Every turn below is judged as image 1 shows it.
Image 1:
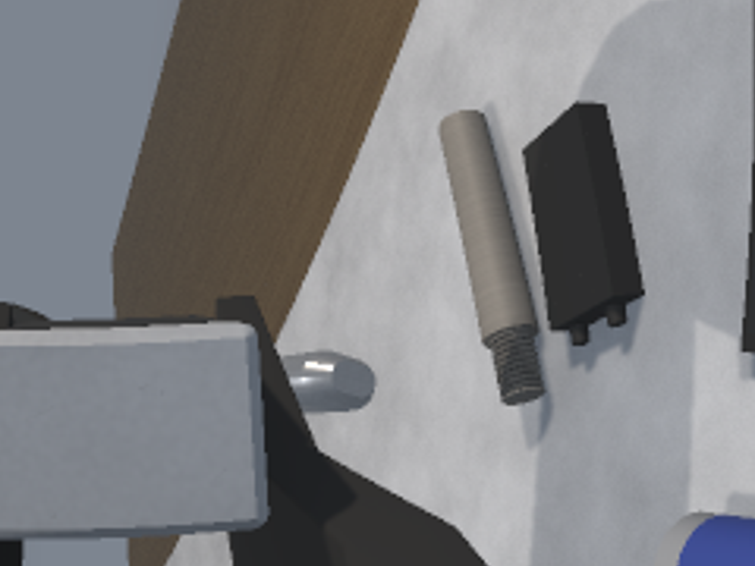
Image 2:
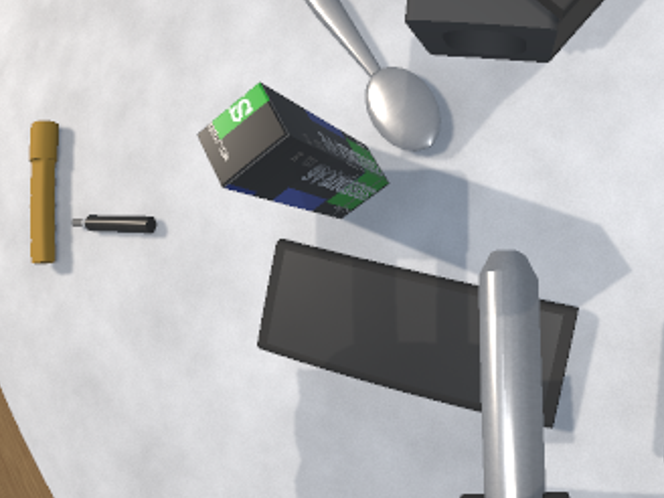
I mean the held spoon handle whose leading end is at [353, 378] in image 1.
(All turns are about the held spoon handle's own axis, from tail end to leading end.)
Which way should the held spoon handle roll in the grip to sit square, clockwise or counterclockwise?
Counterclockwise
